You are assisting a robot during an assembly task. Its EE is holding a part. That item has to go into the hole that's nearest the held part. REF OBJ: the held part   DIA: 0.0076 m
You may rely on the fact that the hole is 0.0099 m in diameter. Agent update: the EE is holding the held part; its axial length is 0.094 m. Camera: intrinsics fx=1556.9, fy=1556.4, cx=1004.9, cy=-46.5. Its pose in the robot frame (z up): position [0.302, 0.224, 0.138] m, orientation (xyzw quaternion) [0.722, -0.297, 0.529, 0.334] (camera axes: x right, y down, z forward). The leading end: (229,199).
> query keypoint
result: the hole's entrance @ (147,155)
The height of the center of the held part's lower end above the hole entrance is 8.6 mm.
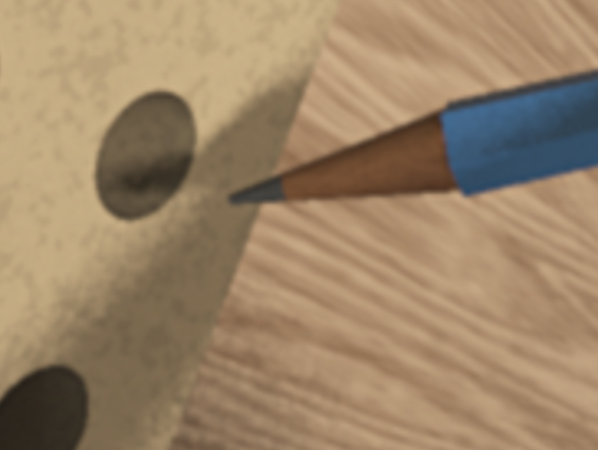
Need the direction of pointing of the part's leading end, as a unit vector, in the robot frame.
[-0.52, 0.09, -0.85]
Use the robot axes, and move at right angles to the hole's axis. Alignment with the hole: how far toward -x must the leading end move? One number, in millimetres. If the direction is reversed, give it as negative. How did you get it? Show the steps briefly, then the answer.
Move toward the bottom of the picture ≈ -1.7 mm, along [-0.94, -0.35, 0.00]
Move away from the viewer ≈ 1.0 mm, along [0.35, -0.94, 0.00]
x: -1.7 × -0.94 + 1.0 × 0.35 = 1.9 mm
Answer: -1.9
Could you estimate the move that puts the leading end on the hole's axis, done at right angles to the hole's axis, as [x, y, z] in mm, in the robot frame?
[2.0, -0.3, 0.0]
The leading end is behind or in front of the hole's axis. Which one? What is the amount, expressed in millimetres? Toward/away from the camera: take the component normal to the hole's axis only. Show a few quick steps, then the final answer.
Leading end at (229,199), hole at (147,155)
Gap along the axis ≈ 8.6 mm
Pushed straight in, it lands at (129,176)
Its miss has a component of 9.7 px toward the viewer
Scale that way ≈ 9.54 px/mm
Offset = 9.7 / 9.54 = 1.0 mm
Answer: 1.0 mm in front
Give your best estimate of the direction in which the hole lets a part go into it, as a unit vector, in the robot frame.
[0.00, 0.00, -1.00]
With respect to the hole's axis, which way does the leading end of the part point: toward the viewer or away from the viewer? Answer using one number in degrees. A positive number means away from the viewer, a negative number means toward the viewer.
-17
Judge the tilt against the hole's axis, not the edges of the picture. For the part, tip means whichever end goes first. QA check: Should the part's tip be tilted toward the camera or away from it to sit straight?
The tip should be tilted 17° away from the camera.
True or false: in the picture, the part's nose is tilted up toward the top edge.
False
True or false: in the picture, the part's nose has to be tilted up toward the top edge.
True
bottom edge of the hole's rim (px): (123,220)
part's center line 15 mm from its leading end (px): (442,152)
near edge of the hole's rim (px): (100,143)
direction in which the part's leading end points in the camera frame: [-0.96, 0.21, -0.18]
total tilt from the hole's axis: 32°
